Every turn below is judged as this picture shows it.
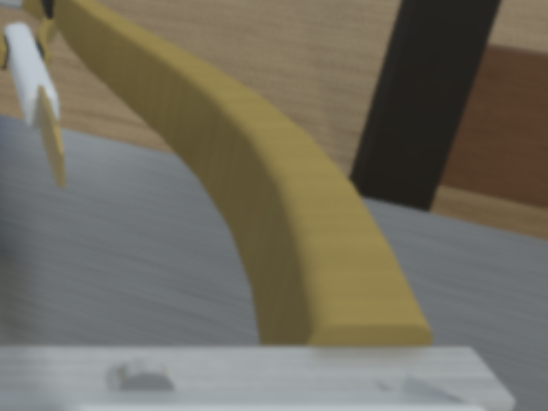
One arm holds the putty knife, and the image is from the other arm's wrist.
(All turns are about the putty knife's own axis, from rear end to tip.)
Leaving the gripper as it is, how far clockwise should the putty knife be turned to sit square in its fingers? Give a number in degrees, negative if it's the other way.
16
